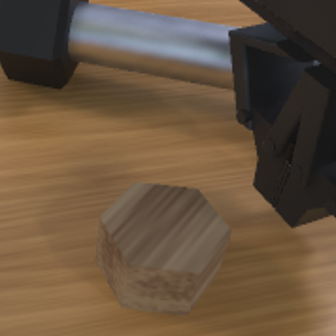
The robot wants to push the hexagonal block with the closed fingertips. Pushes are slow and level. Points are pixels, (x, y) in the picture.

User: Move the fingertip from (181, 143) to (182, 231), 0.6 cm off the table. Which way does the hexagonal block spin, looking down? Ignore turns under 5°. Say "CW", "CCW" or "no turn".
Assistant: CW
